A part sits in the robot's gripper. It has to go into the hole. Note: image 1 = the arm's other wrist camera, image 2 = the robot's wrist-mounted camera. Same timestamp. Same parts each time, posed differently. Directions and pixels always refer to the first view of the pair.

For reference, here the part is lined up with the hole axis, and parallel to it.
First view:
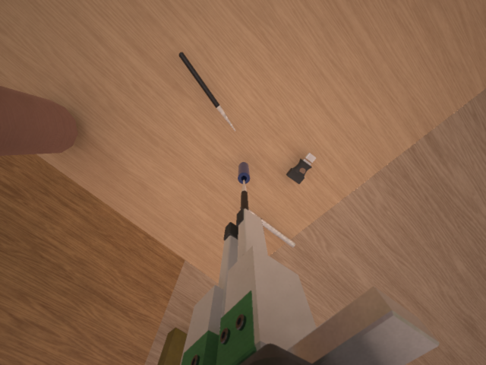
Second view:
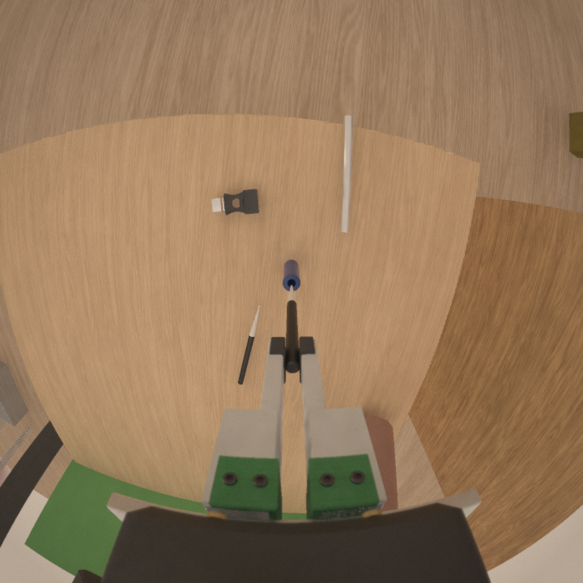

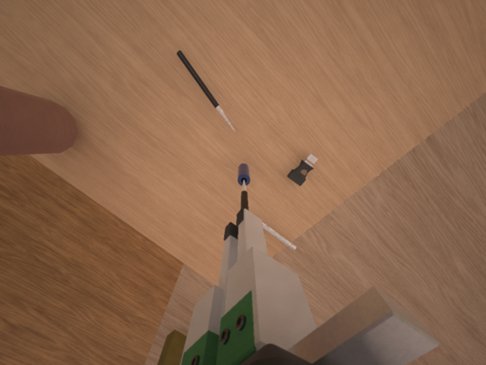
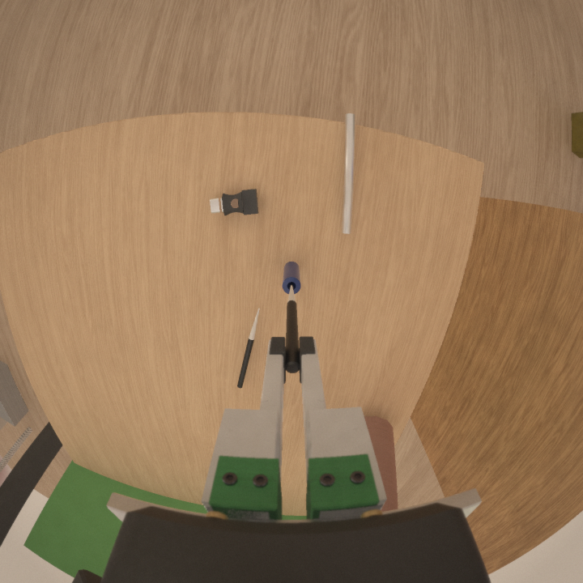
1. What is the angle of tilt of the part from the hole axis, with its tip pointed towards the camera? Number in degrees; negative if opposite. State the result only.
0

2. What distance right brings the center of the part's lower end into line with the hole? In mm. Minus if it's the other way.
0
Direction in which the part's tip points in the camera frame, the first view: [0.00, -0.35, 0.94]

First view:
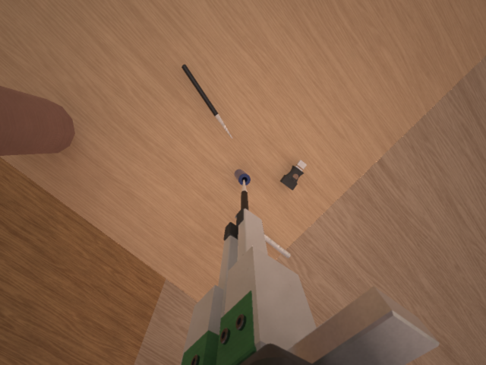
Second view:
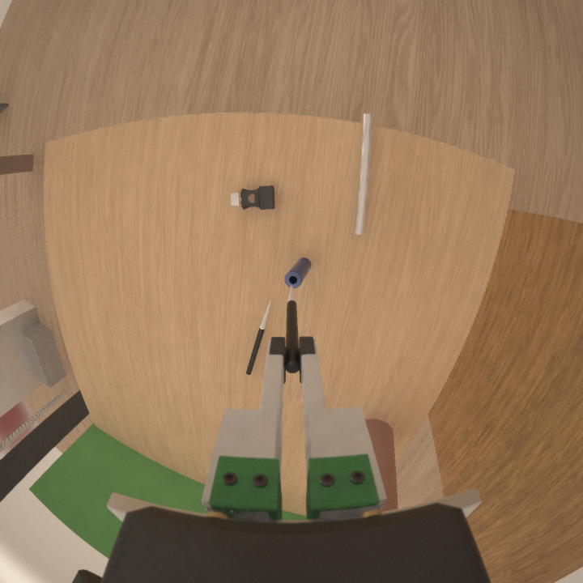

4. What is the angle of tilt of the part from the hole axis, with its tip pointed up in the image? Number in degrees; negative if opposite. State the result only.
10

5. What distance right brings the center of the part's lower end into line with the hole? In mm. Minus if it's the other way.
2
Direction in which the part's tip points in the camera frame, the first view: [0.00, -0.35, 0.94]

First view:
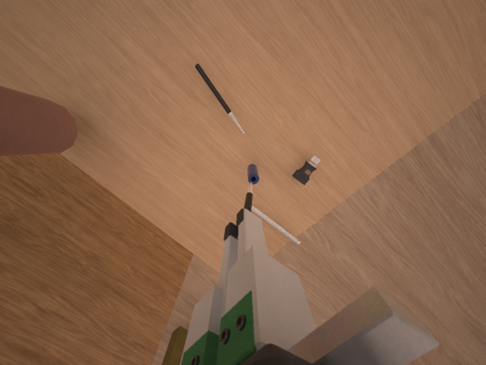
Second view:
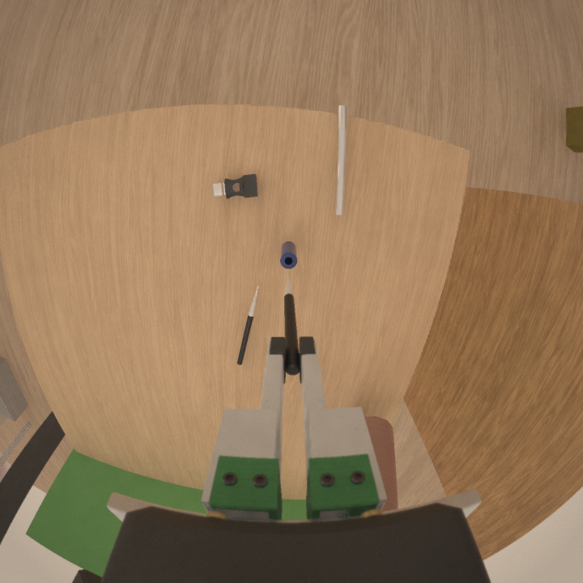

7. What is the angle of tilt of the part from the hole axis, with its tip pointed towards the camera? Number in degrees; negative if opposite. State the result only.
-2

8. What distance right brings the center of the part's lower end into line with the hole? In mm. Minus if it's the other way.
4
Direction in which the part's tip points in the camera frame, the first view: [0.08, -0.32, 0.95]

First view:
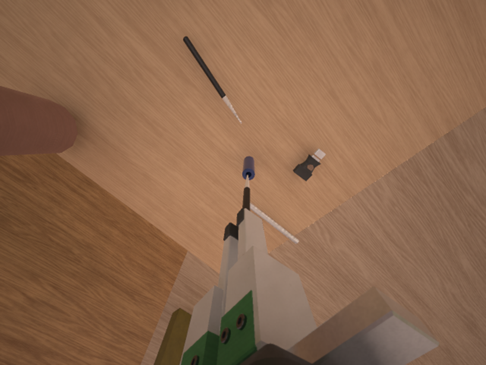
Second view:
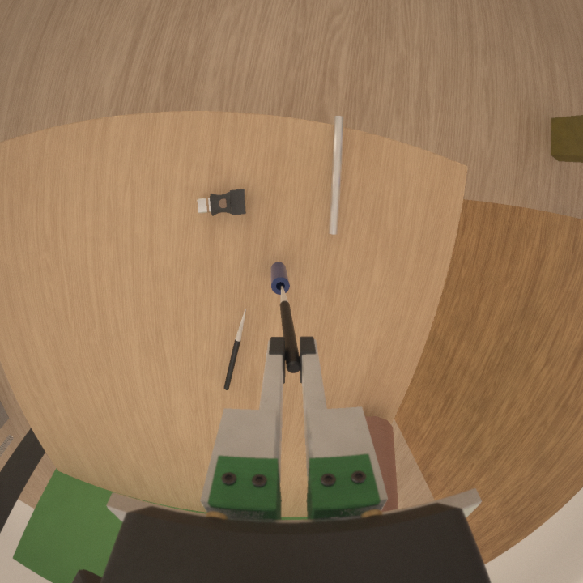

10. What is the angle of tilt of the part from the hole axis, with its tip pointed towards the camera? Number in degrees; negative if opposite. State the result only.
0

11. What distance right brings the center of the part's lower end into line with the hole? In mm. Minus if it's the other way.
1
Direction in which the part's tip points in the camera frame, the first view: [0.04, -0.41, 0.91]
